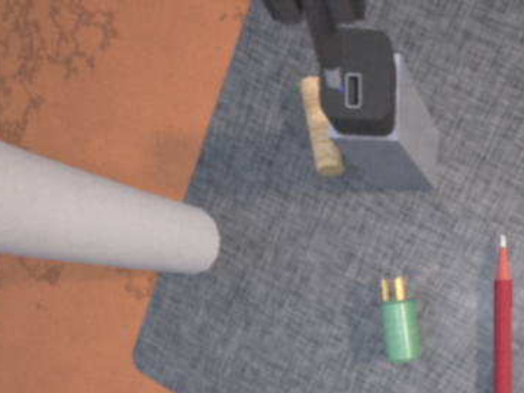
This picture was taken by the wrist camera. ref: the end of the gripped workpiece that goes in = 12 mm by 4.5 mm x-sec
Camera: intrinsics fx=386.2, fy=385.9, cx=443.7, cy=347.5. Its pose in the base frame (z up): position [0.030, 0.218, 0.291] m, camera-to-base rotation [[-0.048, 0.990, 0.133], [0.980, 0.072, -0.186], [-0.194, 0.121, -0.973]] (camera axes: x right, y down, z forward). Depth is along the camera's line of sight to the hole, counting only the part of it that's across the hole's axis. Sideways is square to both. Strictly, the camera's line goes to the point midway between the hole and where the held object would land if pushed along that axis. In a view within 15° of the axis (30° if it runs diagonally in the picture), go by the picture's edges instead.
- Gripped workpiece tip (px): [334, 72]
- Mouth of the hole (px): [353, 90]
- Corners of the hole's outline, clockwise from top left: [347, 75], [359, 75], [359, 106], [347, 105]
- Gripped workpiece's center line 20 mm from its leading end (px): [325, 32]
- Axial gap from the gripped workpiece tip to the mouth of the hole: 22.7 mm
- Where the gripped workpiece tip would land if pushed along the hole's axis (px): [348, 101]
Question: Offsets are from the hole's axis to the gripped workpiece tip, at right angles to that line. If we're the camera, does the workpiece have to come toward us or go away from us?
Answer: away from us
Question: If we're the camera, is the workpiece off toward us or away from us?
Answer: toward us
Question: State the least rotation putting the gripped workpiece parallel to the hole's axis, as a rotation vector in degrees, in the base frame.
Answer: [7, 6, -1]
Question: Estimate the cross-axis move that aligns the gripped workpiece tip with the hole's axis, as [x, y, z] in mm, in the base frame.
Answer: [-4.6, 2.2, -0.4]
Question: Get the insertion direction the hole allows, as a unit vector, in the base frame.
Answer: [0.00, -0.19, -0.98]
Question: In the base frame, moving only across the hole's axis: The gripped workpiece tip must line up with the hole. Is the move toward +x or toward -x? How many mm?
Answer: 4.6 mm -x
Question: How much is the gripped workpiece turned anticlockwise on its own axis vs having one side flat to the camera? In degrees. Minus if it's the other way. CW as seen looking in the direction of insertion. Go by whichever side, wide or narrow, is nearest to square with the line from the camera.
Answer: -11.6
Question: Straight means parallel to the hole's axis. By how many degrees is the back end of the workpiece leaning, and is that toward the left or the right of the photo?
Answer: 9.6°, toward the right.
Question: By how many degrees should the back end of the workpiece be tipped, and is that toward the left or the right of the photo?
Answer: 9.6°, toward the left.
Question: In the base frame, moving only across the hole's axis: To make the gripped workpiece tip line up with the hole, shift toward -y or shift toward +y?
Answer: +y
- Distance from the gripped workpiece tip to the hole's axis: 5.1 mm
